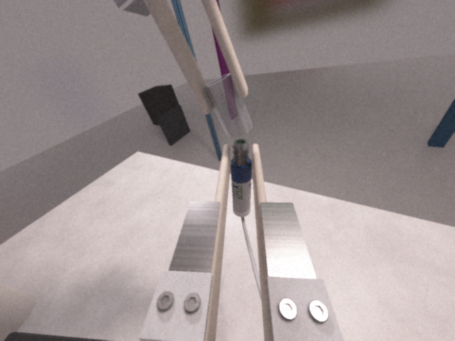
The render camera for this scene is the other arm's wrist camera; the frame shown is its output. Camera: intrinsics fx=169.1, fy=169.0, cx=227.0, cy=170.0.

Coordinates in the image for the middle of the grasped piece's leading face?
[240, 130]
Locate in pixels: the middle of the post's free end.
[240, 141]
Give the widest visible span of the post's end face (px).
13 px
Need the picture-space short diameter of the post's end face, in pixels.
6 px
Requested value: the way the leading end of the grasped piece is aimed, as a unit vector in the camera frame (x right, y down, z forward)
[0.42, 0.75, 0.51]
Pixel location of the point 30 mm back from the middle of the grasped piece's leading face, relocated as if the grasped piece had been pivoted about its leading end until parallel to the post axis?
[239, 82]
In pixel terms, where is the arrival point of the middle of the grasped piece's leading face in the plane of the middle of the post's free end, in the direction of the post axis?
[240, 144]
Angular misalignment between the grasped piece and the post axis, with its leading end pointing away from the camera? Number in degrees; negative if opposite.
-2
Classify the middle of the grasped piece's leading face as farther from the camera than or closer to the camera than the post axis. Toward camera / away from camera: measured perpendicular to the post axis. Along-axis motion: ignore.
Closer
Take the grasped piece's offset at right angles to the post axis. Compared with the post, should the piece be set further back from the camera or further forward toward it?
Further back
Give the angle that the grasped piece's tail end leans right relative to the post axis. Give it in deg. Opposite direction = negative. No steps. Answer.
-22
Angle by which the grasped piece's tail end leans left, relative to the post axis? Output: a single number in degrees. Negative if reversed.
+22
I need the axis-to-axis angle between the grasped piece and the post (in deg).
22 degrees
